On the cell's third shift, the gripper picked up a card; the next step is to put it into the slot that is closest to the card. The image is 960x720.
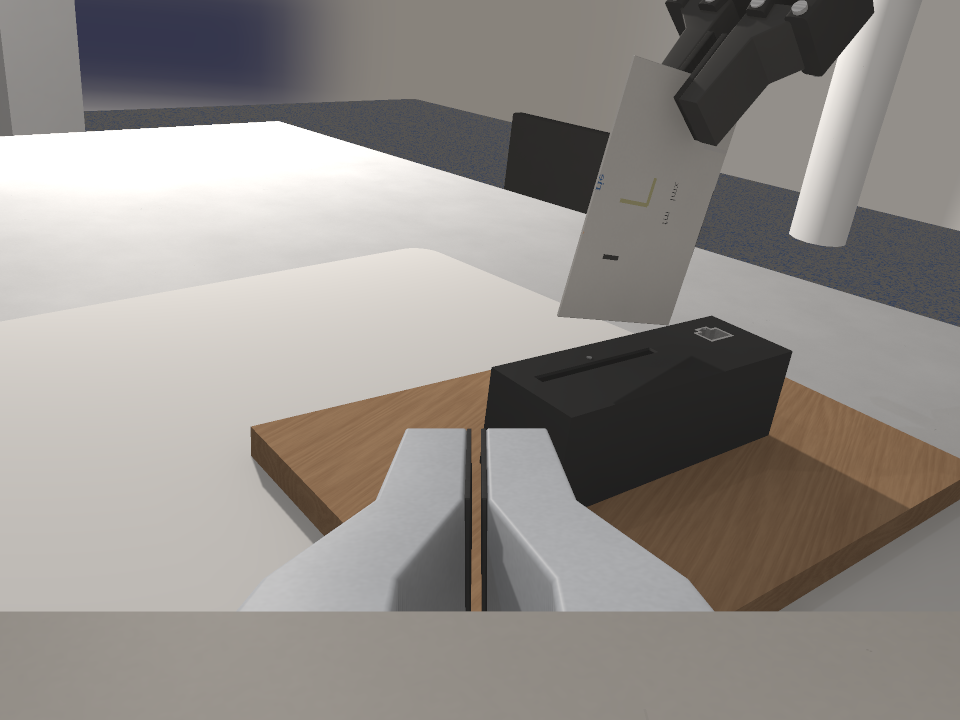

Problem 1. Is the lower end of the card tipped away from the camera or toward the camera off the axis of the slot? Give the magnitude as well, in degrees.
8° toward
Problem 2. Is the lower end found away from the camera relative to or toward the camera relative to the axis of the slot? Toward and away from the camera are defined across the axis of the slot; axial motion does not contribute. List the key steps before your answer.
Lower end at (615, 321), slot at (599, 363)
Gap along the axis ≈ 11.5 mm
Pushed straight in, it lands at (609, 350)
Its miss has a component of 14.9 px away from the camera
Scale that way ≈ 1.09 px/mm
Offset = 14.9 / 1.09 = 13.7 mm
So: Away
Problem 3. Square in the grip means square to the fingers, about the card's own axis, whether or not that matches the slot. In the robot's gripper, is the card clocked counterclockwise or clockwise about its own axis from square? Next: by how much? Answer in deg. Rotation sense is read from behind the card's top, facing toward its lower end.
7° clockwise
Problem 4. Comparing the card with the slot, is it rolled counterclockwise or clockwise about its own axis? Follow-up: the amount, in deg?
7° clockwise
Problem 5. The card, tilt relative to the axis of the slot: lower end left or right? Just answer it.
Left
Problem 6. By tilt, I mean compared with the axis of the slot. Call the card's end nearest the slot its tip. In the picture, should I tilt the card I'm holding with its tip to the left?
No
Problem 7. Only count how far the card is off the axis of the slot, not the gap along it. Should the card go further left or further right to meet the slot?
left
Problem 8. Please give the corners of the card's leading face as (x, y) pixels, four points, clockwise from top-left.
(559, 316), (664, 324), (665, 325), (561, 317)
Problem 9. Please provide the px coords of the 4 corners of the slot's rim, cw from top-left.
(536, 377), (649, 348), (655, 351), (542, 380)
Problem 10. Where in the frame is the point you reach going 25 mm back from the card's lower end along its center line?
(636, 253)
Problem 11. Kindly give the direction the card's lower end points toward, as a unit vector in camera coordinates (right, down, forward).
[-0.25, 0.92, 0.31]
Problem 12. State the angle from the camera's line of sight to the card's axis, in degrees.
77
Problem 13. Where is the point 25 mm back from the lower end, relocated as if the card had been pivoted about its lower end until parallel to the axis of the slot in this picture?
(627, 254)
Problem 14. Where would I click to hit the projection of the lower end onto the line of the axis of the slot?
(604, 333)
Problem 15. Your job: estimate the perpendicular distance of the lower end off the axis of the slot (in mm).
13.9
